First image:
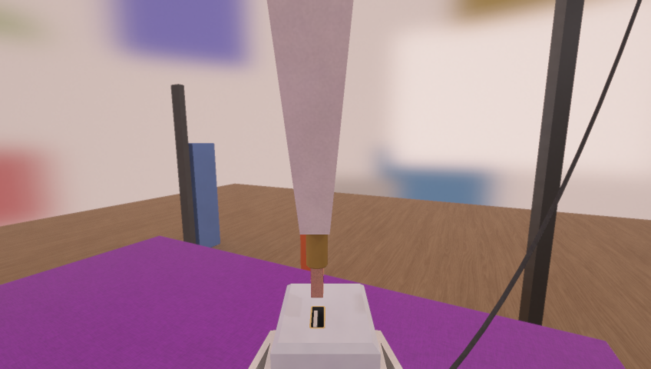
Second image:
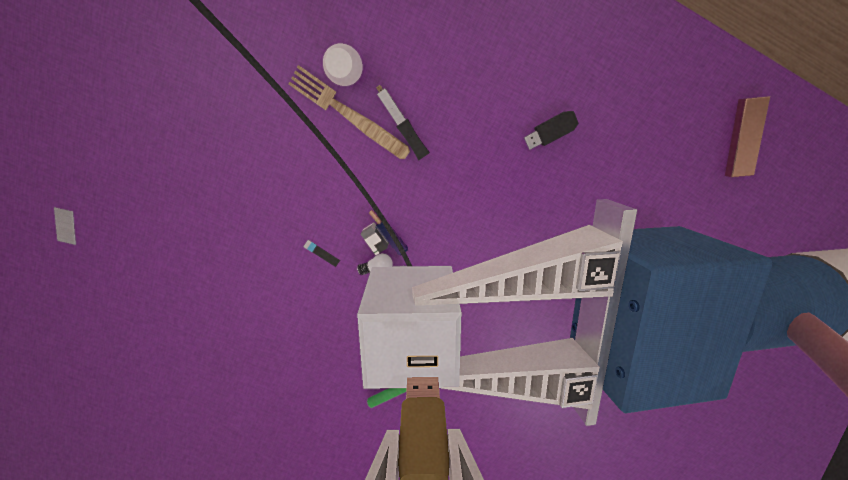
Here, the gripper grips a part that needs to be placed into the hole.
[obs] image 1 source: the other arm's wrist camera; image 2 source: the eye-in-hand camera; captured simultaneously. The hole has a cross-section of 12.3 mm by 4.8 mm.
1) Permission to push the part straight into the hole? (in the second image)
Yes. It's lined up and straight, so push it straight in.

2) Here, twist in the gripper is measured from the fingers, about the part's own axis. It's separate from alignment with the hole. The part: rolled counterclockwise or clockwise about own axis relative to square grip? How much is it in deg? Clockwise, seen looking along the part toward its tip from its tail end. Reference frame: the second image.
0 degrees
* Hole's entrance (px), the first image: (317,316)
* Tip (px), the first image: (317,289)
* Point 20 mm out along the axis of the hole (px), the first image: (317,269)
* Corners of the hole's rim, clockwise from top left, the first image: (312,306), (323,306), (323,327), (310,327)
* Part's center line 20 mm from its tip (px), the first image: (317,239)
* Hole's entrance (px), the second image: (422,361)
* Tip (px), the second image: (422,381)
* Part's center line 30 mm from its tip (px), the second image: (423,450)
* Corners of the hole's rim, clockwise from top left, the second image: (407,356), (437,356), (437,365), (407,366)
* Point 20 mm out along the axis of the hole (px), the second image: (422,397)
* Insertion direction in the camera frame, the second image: [-0.01, -0.33, 0.94]
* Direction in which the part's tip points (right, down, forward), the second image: [-0.01, -0.33, 0.94]
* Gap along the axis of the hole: 11.8 mm
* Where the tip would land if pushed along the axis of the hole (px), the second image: (422,361)
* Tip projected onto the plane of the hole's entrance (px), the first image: (317,316)
